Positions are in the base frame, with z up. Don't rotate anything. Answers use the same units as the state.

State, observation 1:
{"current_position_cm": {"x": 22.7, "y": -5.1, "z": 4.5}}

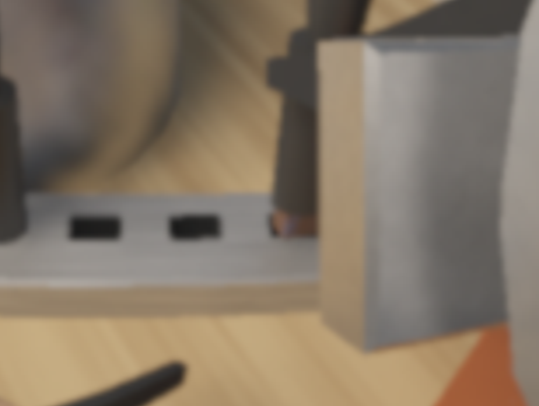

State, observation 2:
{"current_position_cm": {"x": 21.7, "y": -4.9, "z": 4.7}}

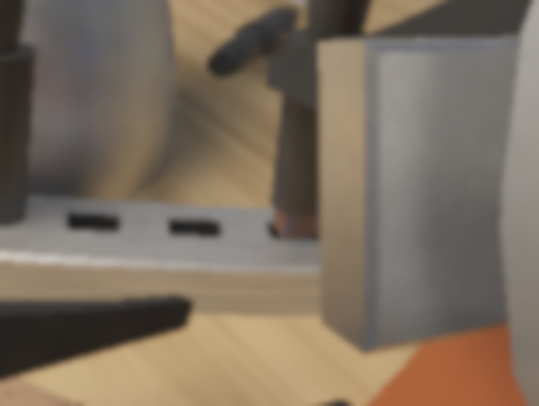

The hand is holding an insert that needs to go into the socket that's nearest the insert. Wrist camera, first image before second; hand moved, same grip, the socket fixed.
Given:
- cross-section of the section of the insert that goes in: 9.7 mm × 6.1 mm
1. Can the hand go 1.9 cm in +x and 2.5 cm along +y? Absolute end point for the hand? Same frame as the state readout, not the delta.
{"x": 23.6, "y": -2.4, "z": 4.7}
